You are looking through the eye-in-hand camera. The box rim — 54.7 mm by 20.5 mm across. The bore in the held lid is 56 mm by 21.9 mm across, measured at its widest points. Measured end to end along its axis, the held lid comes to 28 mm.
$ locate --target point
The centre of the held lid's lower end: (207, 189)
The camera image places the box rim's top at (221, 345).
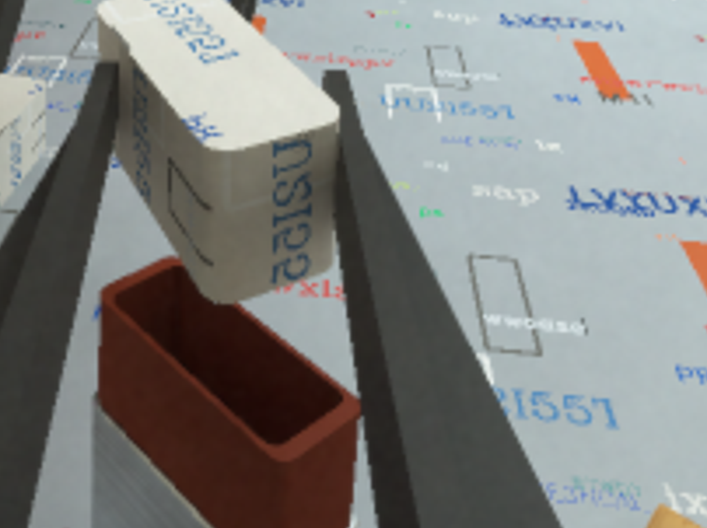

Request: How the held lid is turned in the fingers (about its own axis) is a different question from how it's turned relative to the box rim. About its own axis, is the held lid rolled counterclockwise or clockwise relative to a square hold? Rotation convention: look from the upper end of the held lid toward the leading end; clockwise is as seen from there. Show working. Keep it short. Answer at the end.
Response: Across its leading end, its midline runs from (146, 207) to (265, 172)
Square in the fingers, that would run from (142, 189) to (272, 189)
So it's rolled about 26° counterclockwise
Final answer: Counterclockwise
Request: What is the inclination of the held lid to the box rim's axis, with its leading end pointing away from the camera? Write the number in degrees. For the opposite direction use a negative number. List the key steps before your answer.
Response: If it were straight, the held lid would be seen about 58° from end-on
It's seen about 54° from end-on
Its upper end leans 58 - 54 = 4° towards the camera, so its leading end points away from the camera
Final answer: +4
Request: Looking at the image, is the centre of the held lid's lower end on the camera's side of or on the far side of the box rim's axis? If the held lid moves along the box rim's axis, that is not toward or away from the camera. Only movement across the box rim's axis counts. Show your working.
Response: Leading end at (207, 189), box rim at (221, 345)
Gap along the axis ≈ 27.6 mm
Pushed straight on, it lands at (203, 316)
Its miss has a component of 28.2 px away from the camera
Scale that way ≈ 3.66 px/mm
Offset = 28.2 / 3.66 = 7.7 mm
Final answer: Far side
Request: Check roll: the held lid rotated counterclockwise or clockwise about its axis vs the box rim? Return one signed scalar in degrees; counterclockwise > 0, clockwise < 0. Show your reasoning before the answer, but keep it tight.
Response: Across its leading end, its midline runs from (146, 207) to (265, 172)
Matched to the box rim, that would run from (155, 217) to (256, 164)
So it's rolled about 16° clockwise
Final answer: -16
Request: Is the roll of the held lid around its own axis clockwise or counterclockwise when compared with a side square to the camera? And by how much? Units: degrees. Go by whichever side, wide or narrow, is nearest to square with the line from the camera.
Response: 24° counterclockwise
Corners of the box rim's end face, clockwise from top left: (93, 291), (174, 252), (368, 406), (282, 468)
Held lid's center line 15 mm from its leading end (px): (207, 119)
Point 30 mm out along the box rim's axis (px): (226, 202)
